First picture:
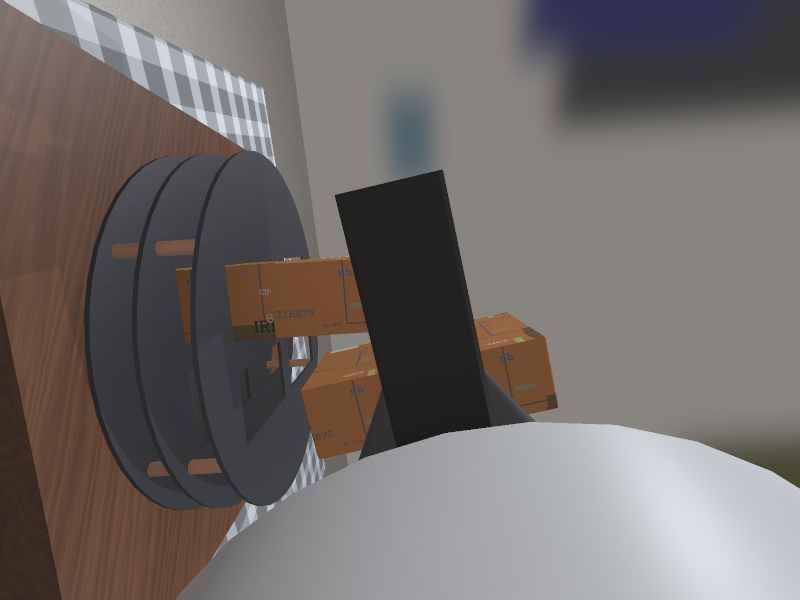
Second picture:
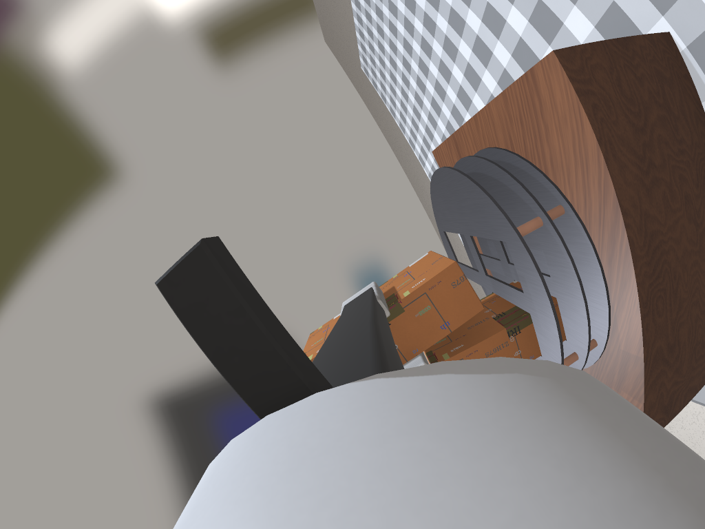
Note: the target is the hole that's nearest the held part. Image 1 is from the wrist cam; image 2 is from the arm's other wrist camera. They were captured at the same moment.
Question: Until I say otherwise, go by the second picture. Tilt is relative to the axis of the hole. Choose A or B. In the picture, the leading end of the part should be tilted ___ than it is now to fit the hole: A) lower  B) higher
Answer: A

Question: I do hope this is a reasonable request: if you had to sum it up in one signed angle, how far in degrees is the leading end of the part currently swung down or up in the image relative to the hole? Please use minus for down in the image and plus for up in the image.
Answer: +8.9°

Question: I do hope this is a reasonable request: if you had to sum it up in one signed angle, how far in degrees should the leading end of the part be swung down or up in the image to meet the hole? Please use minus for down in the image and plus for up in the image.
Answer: -8.9°

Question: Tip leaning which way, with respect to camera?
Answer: Toward the camera.

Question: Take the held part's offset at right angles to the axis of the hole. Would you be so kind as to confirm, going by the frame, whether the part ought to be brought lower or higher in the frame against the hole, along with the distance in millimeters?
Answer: Lower, 2.8 mm

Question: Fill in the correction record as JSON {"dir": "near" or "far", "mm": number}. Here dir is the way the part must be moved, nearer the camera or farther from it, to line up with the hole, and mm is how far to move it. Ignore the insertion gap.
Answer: {"dir": "far", "mm": 7.2}

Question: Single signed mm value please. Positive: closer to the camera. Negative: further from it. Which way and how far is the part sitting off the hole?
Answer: 7.2
